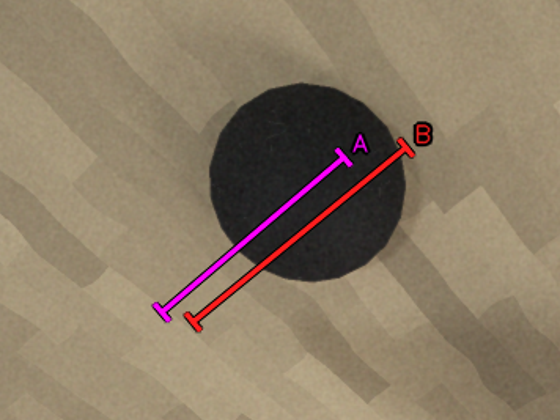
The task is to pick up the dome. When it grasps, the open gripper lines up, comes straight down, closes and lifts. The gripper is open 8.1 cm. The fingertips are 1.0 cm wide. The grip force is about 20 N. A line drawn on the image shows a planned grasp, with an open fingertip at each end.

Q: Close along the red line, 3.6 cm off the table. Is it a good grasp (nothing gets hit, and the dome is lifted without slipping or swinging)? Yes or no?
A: No
